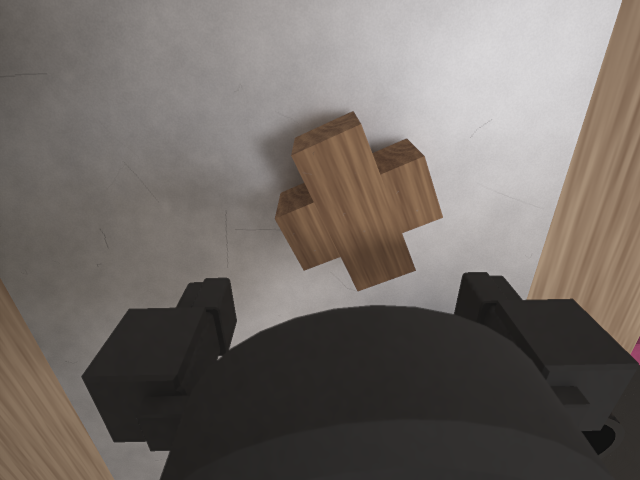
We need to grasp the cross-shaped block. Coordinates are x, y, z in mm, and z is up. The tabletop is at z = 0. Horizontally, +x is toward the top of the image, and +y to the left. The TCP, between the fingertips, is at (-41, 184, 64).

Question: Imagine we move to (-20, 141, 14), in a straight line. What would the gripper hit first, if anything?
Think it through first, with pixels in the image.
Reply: Path of the gripper's tip: (345, 298) to (430, 196)
Height above the table: 64 mm to 14 mm
After 47 mm, a finger hits the cross-shaped block at (309, 204).
Answer: The cross-shaped block
